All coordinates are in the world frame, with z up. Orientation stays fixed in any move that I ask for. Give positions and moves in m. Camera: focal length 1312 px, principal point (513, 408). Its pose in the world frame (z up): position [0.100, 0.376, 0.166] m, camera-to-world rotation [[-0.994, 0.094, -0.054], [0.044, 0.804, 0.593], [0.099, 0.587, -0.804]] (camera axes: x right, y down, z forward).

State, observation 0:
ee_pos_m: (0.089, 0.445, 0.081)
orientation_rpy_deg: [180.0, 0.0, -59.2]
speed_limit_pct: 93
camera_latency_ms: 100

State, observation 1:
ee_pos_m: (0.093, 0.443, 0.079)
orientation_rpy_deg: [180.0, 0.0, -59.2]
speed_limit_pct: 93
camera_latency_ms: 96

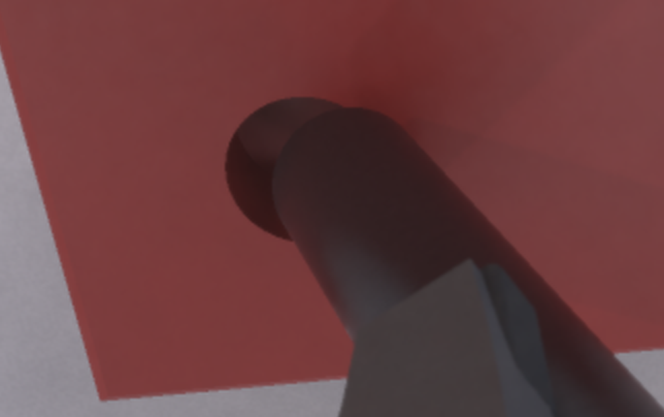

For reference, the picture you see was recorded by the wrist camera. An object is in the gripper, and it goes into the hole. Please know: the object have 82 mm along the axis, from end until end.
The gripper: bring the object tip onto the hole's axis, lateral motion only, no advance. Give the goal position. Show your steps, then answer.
Now at (0.093, 0.443, 0.079)
Move by (0.005, 0.000, 0.000)
x: 0.093 + 0.005 = 0.098
y: 0.443 + 0.000 = 0.443
z: 0.079 + 0.000 = 0.079
Answer: (0.098, 0.443, 0.079)

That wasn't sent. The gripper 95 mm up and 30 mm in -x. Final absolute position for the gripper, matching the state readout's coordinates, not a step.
(0.063, 0.443, 0.174)
